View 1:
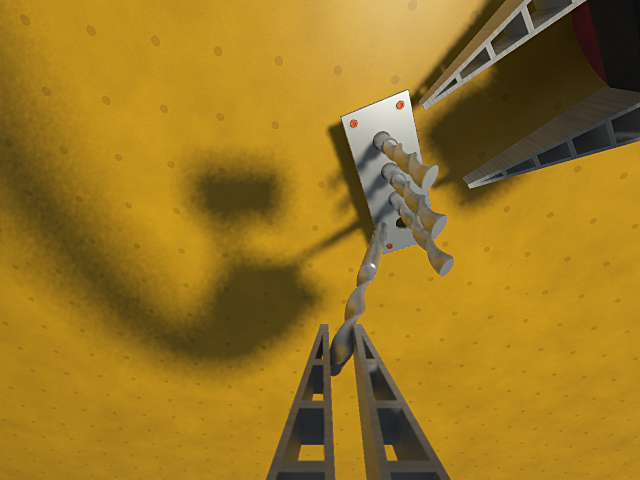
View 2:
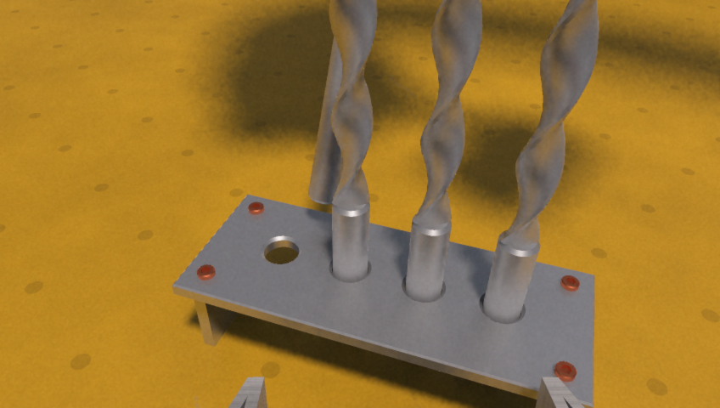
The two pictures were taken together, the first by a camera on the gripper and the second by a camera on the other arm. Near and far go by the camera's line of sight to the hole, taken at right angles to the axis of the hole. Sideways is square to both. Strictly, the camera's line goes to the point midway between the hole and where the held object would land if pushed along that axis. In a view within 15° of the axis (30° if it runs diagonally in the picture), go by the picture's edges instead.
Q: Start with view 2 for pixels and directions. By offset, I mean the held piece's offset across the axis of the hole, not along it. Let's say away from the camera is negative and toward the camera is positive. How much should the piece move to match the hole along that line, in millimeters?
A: +9.3 mm
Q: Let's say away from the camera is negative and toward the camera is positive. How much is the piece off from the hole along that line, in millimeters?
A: -9.3 mm
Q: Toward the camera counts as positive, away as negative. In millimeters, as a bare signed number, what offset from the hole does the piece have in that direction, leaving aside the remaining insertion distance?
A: -9.3
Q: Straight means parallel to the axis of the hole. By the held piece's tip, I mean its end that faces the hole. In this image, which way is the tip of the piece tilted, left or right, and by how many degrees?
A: Left, 12 degrees
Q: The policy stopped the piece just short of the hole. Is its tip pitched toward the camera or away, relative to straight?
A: Its tip is pitched toward the camera.
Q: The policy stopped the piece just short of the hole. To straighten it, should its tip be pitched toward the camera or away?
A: Its tip should be pitched away from the camera.
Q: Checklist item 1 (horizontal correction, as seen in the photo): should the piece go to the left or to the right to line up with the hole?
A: Left
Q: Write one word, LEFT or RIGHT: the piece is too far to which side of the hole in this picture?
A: RIGHT
